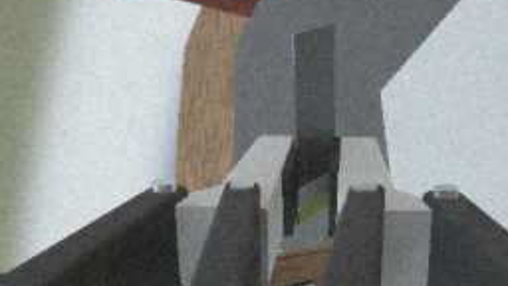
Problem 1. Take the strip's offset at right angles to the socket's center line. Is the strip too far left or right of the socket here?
right
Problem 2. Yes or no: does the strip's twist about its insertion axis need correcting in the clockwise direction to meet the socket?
Yes
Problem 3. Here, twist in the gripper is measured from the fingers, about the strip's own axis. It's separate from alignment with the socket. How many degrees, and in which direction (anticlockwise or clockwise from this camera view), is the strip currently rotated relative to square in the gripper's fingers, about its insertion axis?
30°, clockwise
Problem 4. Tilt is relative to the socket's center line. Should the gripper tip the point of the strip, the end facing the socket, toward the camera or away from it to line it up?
Toward the camera
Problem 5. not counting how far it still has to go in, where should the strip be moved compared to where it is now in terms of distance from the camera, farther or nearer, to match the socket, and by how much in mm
nearer, 2.3 mm
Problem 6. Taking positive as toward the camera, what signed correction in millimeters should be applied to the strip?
+2.3 mm
